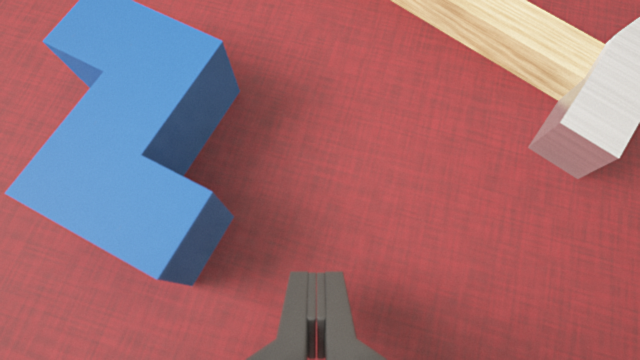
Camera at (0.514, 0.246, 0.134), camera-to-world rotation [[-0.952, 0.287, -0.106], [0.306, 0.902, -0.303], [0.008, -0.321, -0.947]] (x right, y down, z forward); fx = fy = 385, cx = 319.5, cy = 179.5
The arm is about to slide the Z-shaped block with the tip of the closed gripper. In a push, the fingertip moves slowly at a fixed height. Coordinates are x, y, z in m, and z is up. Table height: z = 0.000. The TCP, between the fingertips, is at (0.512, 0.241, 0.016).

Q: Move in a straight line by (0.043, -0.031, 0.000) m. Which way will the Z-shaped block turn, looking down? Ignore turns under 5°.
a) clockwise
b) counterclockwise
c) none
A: a

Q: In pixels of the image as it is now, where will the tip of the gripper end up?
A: (152, 236)

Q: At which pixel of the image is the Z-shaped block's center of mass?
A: (142, 133)

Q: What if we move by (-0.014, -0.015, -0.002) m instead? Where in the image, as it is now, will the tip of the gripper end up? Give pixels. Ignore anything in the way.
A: (343, 230)

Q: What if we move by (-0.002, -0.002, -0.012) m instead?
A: (319, 285)

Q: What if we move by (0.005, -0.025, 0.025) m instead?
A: (269, 196)

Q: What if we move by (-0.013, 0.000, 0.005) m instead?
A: (358, 277)
